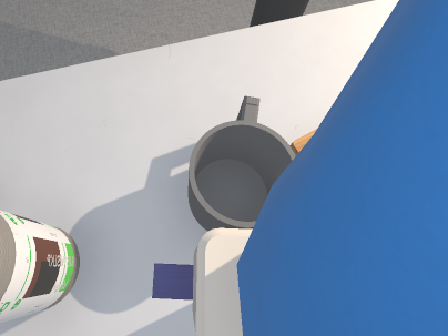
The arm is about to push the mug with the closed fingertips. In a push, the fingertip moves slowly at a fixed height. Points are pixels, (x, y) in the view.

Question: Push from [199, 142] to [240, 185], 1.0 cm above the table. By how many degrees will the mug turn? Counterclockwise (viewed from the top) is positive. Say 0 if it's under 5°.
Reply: -40
